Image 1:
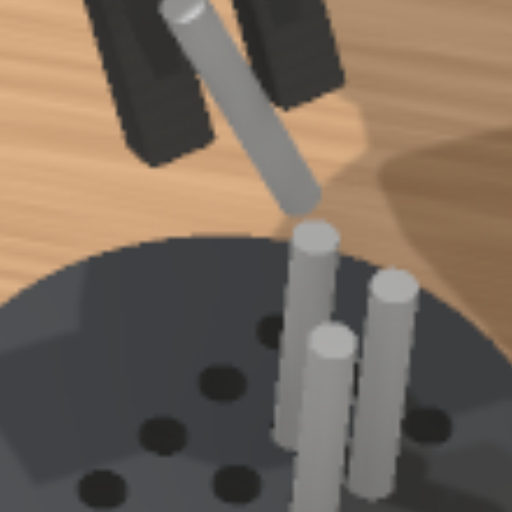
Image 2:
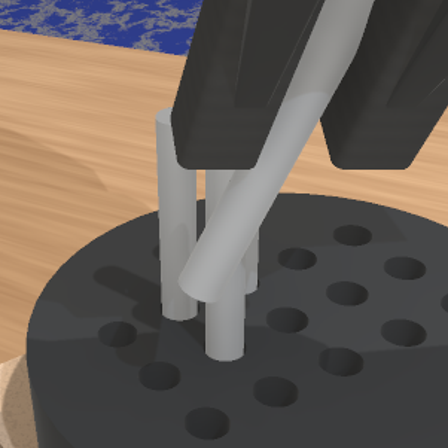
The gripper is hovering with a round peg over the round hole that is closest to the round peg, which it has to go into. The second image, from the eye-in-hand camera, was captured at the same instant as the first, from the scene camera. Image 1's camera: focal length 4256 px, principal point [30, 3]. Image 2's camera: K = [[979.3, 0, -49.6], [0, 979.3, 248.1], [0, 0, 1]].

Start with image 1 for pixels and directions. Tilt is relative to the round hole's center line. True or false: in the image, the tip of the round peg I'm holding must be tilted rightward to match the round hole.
False
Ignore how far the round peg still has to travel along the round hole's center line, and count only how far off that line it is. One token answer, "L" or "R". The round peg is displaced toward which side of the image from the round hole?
R
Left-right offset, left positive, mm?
-0.9 mm
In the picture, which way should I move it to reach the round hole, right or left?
left
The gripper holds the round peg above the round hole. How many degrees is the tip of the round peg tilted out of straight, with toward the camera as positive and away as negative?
-14°
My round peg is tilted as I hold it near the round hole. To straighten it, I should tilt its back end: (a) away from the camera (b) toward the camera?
a
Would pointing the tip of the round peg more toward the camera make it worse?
No
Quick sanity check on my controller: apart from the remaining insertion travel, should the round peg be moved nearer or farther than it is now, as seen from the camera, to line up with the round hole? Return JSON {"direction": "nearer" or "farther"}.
{"direction": "nearer"}
